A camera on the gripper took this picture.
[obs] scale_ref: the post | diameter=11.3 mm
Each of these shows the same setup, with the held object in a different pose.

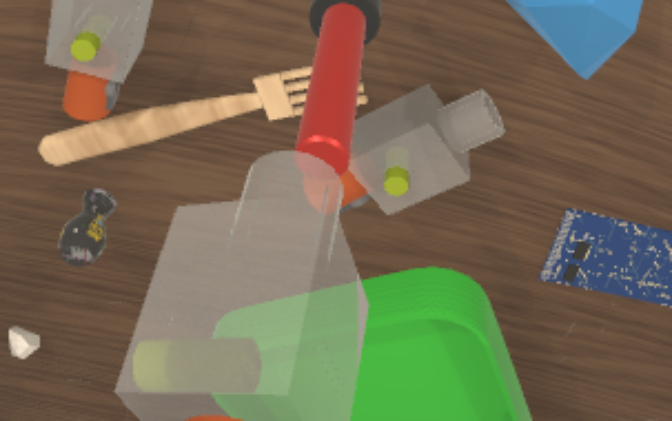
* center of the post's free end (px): (321, 161)
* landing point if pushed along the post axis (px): (303, 143)

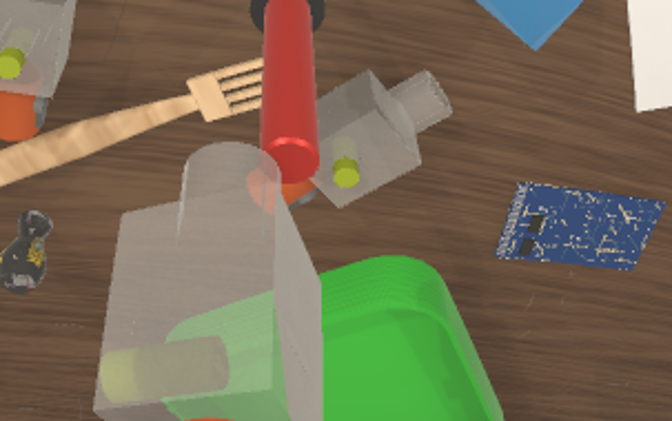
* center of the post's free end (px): (289, 164)
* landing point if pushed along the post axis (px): (232, 166)

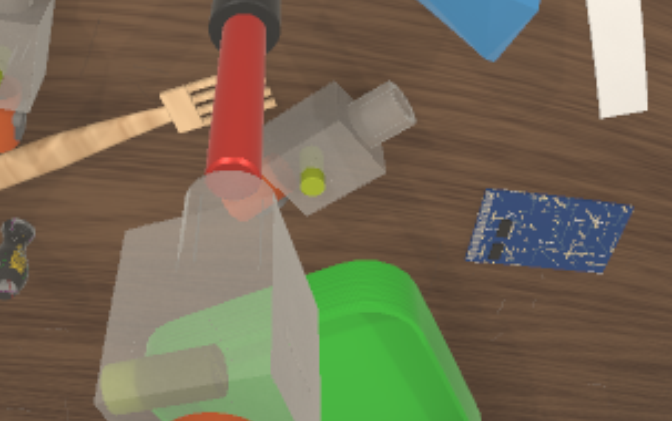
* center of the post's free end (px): (232, 181)
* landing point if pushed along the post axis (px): (232, 181)

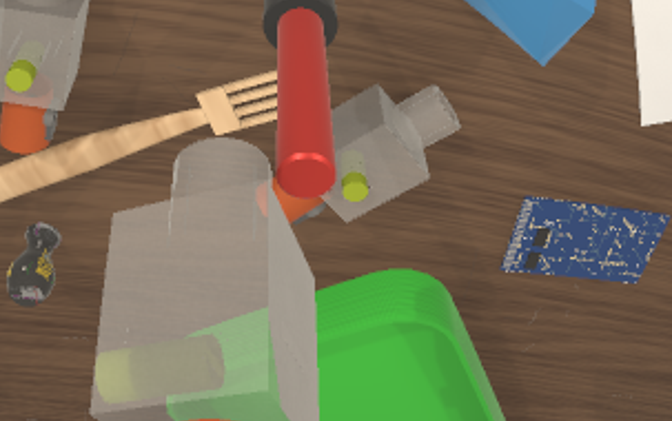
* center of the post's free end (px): (306, 178)
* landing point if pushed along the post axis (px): (223, 164)

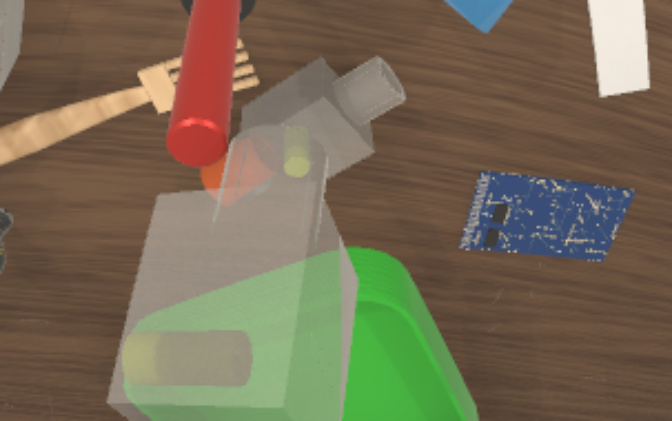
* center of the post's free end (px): (196, 145)
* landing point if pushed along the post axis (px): (278, 144)
